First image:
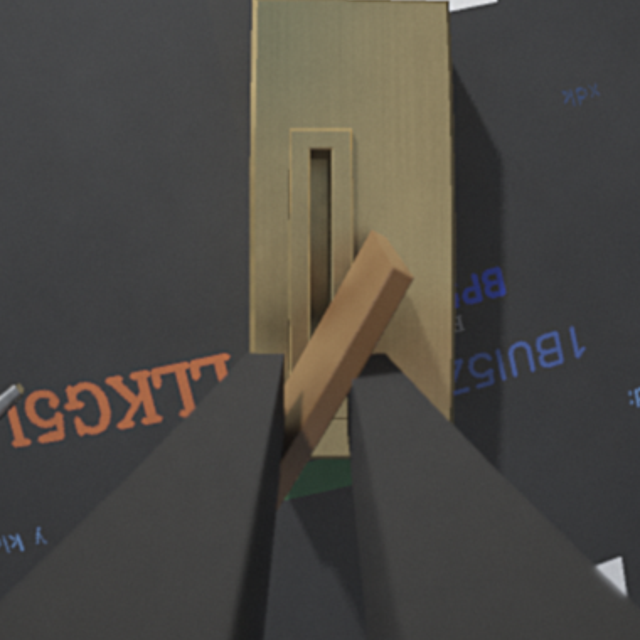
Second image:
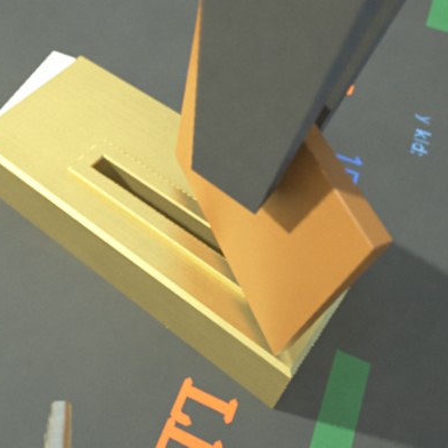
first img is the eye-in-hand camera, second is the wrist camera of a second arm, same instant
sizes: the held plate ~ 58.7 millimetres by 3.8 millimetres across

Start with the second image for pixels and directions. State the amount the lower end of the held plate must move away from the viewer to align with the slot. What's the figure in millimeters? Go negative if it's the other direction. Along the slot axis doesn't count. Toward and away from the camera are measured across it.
8.4
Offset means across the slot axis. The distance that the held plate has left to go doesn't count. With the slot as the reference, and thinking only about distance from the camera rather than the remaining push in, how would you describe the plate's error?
Closer to the camera than the target
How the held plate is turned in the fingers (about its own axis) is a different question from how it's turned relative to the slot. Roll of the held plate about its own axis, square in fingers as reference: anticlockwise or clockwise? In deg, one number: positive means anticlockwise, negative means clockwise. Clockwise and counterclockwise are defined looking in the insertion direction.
-29
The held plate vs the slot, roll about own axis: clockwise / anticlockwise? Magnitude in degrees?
clockwise, 29 deg
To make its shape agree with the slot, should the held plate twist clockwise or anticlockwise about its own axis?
anticlockwise
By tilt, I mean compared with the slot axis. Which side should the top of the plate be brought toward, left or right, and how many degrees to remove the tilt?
Left, 4°
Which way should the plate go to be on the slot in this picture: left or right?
left
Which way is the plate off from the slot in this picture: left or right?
right
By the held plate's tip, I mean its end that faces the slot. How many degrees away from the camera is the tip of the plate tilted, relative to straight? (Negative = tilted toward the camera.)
5°
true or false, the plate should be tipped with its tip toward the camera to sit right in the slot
true
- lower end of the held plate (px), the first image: x=317, y=343
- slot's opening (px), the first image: x=321, y=275
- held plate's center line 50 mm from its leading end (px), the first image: x=312, y=413
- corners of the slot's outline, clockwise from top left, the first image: x=310, y=149, x=331, y=149, x=331, y=399, x=310, y=400
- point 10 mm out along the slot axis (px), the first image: x=322, y=278
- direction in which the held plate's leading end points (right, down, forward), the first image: [0.02, 0.00, 1.00]
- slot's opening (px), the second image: x=179, y=215
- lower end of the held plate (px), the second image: x=226, y=243
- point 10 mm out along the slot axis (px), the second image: x=181, y=194
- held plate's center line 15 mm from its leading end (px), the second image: x=236, y=216
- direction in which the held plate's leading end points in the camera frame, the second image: [-0.08, 0.54, 0.84]
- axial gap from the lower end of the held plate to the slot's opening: 3.3 mm
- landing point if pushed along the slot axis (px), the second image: x=224, y=250
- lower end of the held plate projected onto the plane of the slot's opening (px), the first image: x=317, y=341
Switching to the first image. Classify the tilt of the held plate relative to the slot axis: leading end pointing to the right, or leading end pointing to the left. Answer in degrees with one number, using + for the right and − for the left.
2
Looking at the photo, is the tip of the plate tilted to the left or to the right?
To the right.
